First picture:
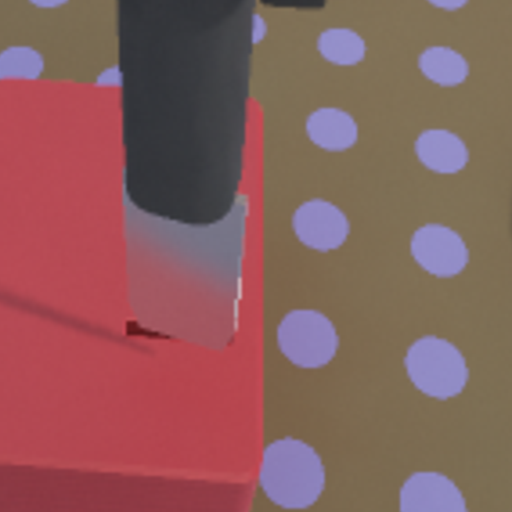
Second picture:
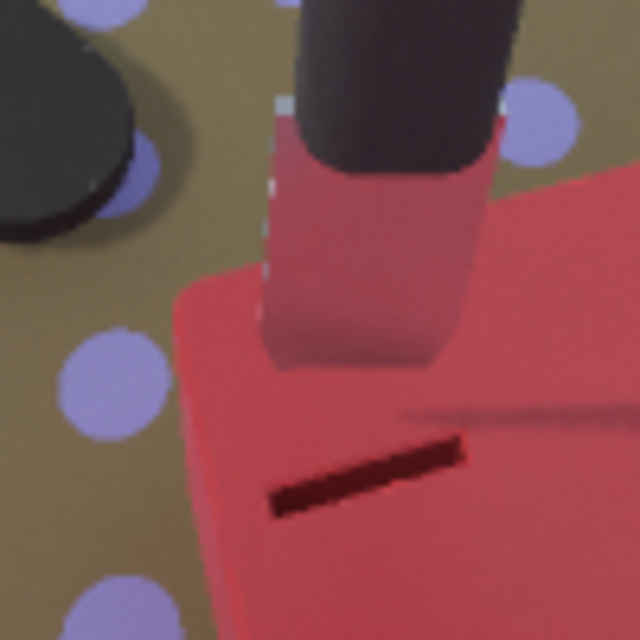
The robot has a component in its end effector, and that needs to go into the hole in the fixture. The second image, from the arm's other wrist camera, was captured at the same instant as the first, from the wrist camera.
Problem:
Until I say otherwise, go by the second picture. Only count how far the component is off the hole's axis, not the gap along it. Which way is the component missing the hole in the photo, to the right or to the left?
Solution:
It's missing it to the left.
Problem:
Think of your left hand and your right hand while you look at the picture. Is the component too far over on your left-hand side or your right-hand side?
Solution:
It's too far over on the left-hand side.
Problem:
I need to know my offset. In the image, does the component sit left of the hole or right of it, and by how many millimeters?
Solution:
Left of it, 2 mm
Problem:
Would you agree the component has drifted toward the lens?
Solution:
No
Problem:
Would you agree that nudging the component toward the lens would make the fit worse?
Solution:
No
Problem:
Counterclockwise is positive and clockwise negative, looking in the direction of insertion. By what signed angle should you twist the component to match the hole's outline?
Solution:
+13.7°
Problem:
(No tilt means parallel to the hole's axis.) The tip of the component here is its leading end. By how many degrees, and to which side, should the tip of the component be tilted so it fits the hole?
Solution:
2.9° to the right
